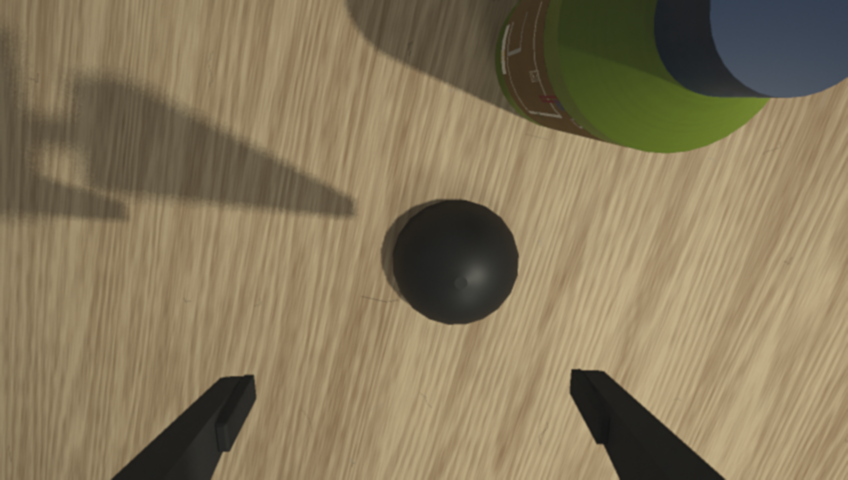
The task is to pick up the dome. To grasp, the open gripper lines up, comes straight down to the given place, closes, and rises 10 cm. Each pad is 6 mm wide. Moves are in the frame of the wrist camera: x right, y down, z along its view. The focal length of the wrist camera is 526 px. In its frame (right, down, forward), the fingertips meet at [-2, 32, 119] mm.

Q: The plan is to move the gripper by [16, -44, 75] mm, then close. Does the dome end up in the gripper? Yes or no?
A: No

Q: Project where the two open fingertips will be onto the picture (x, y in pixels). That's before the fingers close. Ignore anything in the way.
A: [363, 209] and [556, 207]

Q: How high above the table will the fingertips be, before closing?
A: 16 mm

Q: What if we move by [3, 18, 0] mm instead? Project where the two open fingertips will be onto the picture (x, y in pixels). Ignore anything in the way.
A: [268, 466] and [582, 460]

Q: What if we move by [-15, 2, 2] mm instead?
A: [193, 392] and [502, 386]

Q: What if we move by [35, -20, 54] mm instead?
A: [416, 277] and [631, 274]

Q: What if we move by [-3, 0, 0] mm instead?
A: [243, 385] and [557, 380]
